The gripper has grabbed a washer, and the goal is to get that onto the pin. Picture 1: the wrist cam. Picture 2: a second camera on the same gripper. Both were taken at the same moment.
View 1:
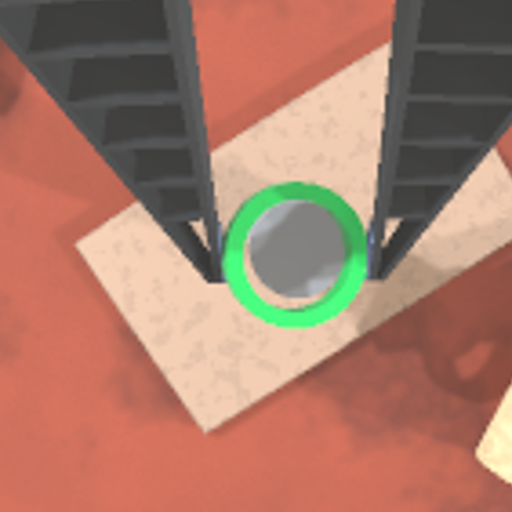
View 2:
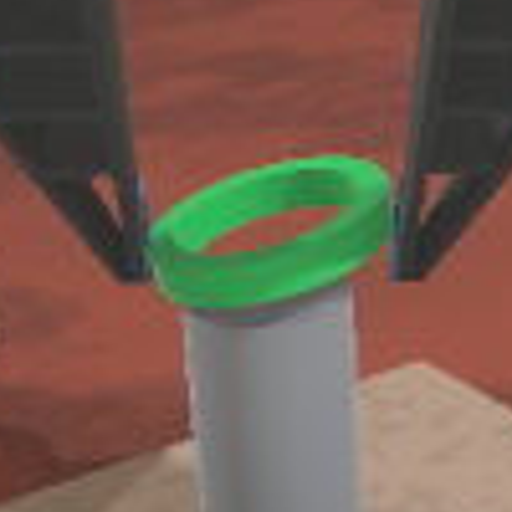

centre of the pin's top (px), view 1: [298, 250]
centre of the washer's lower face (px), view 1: [292, 253]
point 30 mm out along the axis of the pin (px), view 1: [308, 270]
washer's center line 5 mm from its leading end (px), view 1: [298, 256]
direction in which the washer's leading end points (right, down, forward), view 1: [-0.25, -0.19, 0.95]
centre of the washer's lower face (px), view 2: [277, 248]
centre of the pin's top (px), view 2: [266, 292]
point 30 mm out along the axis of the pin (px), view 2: [249, 45]
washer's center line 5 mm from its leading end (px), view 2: [265, 209]
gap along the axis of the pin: 5.5 mm
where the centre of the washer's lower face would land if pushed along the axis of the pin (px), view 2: [280, 291]
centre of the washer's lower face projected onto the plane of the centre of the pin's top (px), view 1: [290, 250]
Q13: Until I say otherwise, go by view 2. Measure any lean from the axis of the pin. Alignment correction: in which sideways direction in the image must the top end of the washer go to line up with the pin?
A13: Right
